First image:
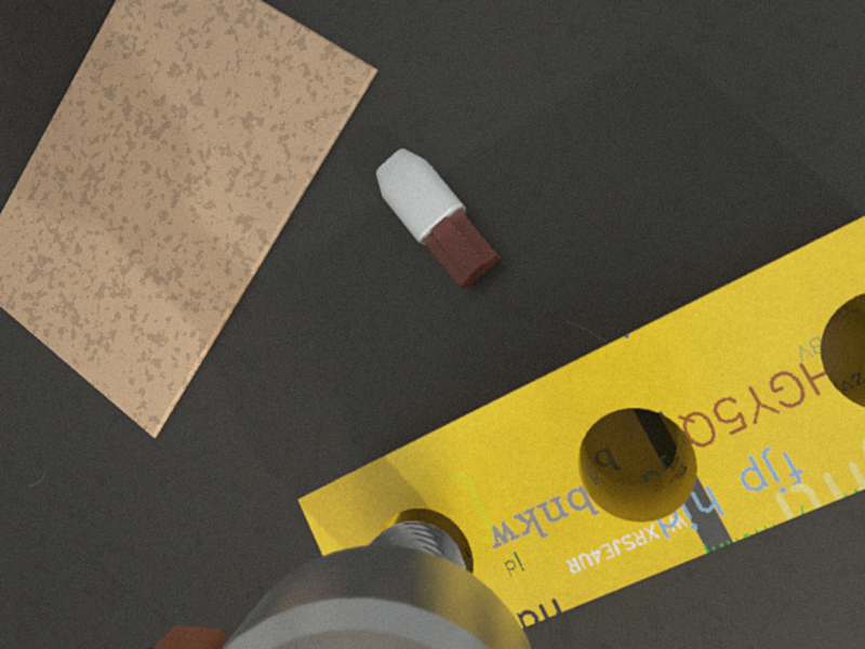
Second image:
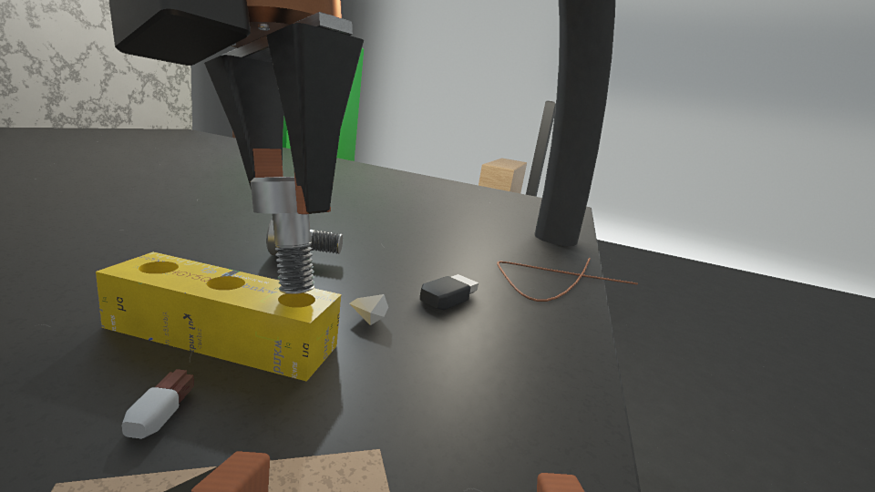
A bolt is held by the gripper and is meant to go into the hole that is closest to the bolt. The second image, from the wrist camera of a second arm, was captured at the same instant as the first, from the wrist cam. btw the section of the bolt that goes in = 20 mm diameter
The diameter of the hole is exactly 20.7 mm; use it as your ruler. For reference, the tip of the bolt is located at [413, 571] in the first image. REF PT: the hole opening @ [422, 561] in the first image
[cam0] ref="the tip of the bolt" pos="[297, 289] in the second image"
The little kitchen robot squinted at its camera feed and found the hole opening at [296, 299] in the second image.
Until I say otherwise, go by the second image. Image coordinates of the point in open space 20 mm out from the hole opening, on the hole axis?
[298, 267]
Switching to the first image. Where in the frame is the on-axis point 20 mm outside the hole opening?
[389, 600]
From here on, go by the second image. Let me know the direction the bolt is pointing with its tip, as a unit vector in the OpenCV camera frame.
[0.02, 0.98, 0.19]
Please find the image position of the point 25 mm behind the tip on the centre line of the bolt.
[293, 246]
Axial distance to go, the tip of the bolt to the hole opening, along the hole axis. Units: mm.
6.2 mm
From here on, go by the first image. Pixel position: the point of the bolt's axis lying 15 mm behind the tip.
[406, 604]
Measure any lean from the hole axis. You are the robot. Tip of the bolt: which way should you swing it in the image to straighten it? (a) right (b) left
a
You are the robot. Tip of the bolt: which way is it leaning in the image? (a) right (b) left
b
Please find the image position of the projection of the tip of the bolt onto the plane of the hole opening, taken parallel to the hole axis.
[422, 561]
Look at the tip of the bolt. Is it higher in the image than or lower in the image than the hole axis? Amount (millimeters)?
0.0 mm
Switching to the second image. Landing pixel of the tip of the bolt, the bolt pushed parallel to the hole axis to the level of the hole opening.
[296, 299]
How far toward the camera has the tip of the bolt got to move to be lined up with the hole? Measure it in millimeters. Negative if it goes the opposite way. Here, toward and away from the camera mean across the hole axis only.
+0.1
